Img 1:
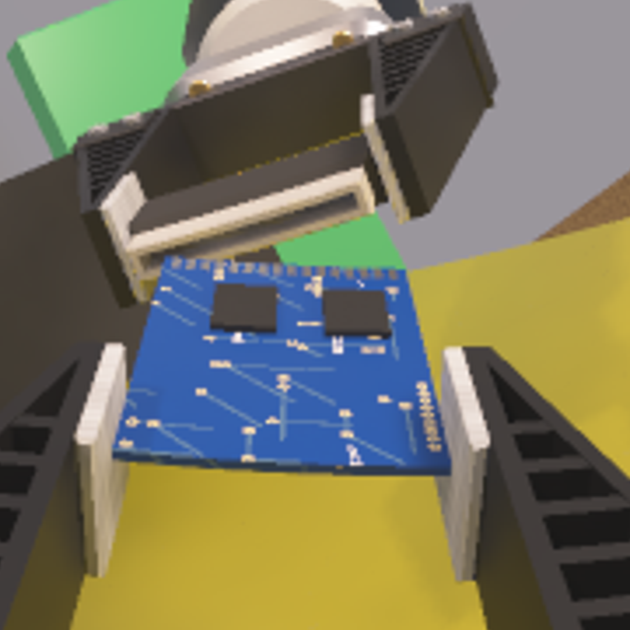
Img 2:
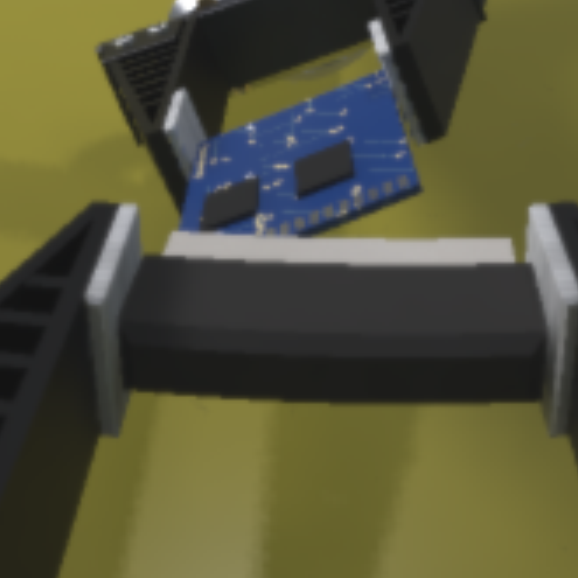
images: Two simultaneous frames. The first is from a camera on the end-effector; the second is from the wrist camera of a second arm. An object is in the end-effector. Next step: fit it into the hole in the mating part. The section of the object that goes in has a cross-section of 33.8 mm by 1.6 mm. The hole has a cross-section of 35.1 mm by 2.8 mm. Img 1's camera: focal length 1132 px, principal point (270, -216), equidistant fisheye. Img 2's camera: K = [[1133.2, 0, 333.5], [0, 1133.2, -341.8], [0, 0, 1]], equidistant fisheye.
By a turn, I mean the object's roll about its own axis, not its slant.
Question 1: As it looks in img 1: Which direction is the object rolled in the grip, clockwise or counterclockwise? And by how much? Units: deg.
3° clockwise
